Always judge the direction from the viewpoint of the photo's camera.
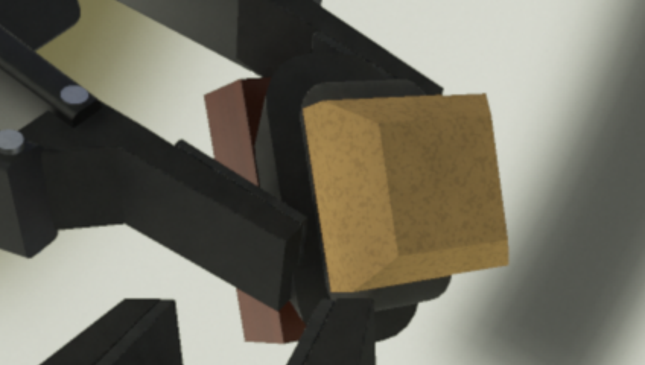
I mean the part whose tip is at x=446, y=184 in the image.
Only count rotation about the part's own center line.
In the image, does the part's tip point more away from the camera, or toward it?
toward
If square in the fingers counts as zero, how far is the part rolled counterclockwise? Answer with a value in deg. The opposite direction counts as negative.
-31.7
